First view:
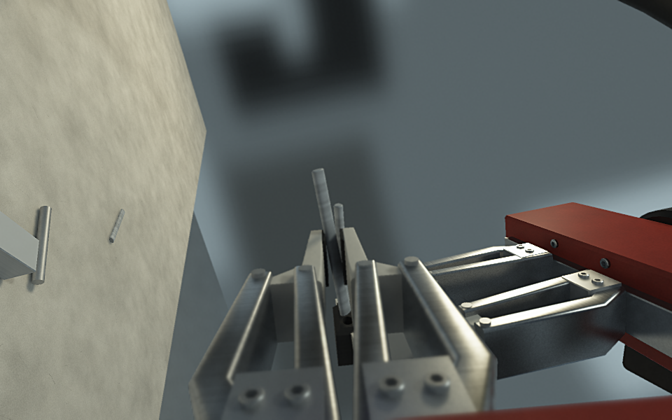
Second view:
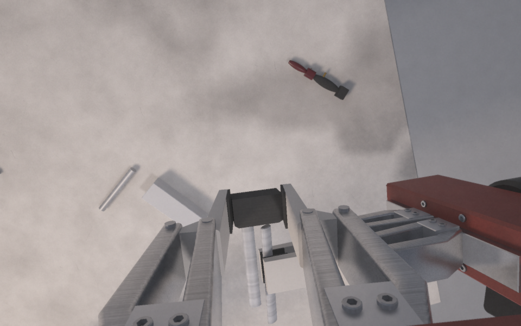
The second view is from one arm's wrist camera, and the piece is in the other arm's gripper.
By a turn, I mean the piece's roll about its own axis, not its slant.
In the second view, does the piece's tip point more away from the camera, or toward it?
Toward
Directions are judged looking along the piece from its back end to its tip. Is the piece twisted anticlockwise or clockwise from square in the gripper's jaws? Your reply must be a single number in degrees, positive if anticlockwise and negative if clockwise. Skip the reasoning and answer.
-30
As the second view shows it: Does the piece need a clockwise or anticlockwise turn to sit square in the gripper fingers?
Clockwise
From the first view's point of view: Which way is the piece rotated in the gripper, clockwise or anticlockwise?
Clockwise
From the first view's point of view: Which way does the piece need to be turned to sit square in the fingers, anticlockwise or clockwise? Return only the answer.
Anticlockwise
